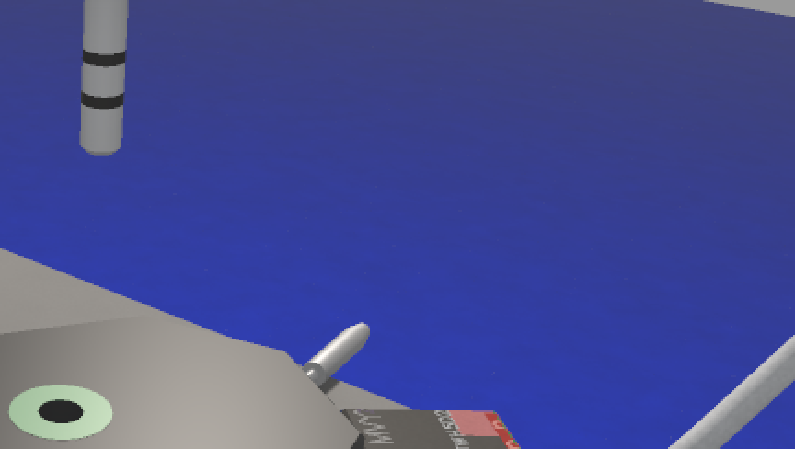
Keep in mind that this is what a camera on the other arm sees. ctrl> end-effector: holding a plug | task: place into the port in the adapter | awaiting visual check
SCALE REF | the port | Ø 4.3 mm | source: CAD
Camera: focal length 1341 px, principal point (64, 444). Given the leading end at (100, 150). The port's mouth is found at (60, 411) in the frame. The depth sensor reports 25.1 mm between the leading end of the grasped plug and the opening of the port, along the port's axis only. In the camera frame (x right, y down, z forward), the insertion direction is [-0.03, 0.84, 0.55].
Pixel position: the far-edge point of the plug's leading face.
(100, 145)
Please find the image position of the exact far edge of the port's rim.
(61, 400)
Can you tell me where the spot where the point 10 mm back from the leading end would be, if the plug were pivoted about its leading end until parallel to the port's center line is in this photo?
(105, 31)
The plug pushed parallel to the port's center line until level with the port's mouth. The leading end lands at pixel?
(89, 403)
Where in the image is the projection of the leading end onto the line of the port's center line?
(68, 156)
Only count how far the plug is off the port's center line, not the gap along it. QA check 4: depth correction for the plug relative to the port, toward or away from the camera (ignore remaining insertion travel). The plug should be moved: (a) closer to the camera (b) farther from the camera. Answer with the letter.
a
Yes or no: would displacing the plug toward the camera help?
Yes
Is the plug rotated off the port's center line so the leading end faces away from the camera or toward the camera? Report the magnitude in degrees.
0 deg
